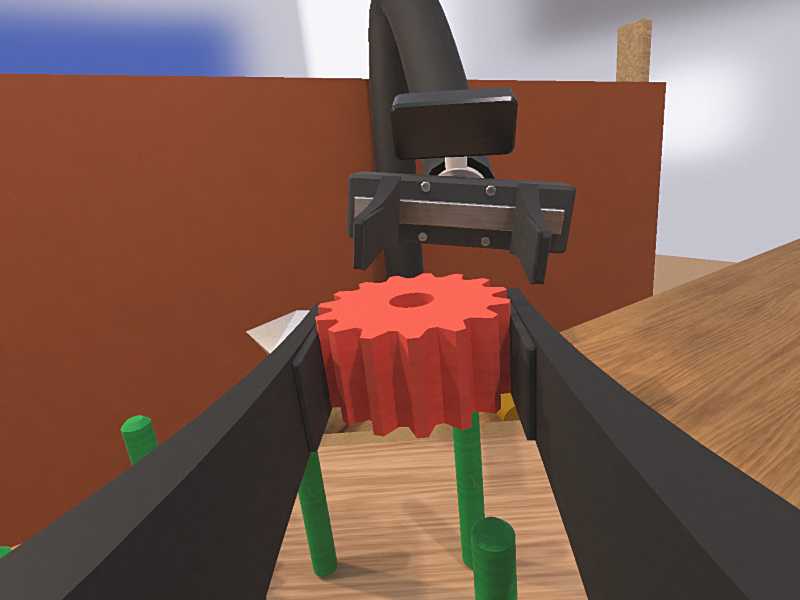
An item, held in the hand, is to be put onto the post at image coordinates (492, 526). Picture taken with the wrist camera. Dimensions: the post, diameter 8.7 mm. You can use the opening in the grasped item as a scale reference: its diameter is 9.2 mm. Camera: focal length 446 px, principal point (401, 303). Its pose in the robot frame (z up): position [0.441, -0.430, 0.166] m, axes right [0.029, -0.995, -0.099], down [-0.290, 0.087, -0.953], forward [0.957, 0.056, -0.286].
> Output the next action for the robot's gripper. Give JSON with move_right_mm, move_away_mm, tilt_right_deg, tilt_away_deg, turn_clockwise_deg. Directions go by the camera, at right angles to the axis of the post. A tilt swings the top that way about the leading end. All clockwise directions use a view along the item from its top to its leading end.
{"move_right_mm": 12.7, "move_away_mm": -15.3, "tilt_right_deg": 0, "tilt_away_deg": 2, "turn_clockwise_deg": 0}
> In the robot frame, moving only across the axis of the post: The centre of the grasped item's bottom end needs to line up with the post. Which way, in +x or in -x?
-x
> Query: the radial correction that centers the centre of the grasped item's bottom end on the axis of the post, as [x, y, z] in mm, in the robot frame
[-15.7, -12.1, 0.0]
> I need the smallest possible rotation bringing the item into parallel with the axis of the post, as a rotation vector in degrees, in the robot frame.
[0, 2, 0]
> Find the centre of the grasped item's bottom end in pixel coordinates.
(419, 383)
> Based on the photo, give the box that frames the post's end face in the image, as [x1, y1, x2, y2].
[479, 516, 505, 535]
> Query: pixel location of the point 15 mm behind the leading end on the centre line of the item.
(413, 318)
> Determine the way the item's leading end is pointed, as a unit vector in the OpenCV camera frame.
[0.10, 0.94, 0.32]
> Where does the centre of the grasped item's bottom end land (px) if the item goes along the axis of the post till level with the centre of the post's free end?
(428, 477)
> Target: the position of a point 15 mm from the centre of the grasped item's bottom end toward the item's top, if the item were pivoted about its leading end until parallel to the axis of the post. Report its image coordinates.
(413, 317)
